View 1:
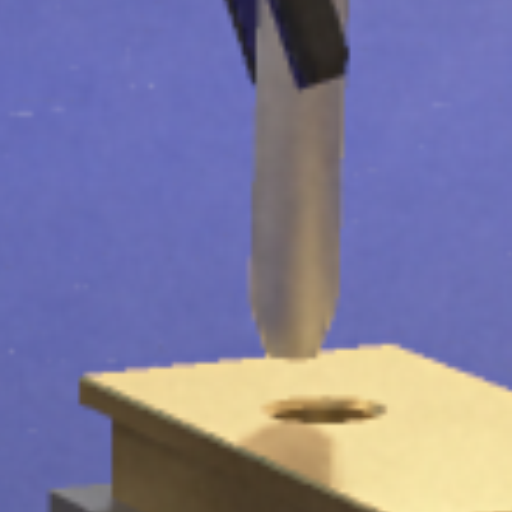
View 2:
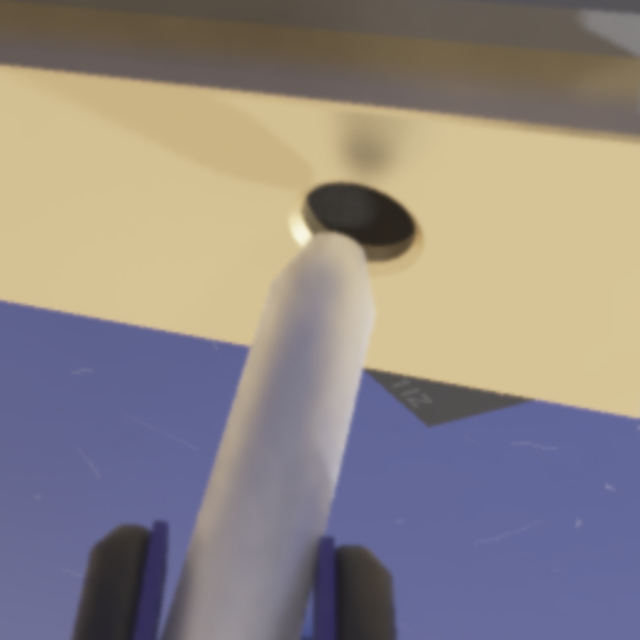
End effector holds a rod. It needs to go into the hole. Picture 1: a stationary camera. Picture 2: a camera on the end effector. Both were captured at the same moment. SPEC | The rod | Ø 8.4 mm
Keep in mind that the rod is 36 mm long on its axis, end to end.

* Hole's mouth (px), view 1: (323,409)
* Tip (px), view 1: (291,355)
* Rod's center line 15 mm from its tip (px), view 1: (296,197)
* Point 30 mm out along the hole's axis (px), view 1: (324,95)
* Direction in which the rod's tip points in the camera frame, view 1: [-0.02, 0.98, 0.19]
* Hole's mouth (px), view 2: (355,230)
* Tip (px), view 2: (335,252)
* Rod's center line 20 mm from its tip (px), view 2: (273,478)
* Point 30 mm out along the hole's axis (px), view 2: (252,553)
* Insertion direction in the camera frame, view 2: [0.31, -0.65, 0.69]
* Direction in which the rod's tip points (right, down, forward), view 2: [0.27, -0.69, 0.67]
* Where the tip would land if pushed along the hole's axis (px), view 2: (351,203)
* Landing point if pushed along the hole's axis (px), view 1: (291,413)

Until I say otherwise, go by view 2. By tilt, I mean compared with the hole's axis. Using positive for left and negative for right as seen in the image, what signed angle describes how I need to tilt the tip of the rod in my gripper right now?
-2°

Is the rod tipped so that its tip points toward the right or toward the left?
Its tip points toward the left.

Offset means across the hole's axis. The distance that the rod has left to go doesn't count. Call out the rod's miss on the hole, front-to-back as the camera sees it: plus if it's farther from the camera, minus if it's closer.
-3.2 mm

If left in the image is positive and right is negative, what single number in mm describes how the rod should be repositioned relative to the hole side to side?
-1.0 mm

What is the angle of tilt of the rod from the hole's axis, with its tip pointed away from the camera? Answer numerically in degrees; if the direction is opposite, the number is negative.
-2

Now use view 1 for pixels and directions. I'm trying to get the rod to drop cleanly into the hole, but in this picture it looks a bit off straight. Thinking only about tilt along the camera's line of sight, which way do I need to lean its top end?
Toward the camera
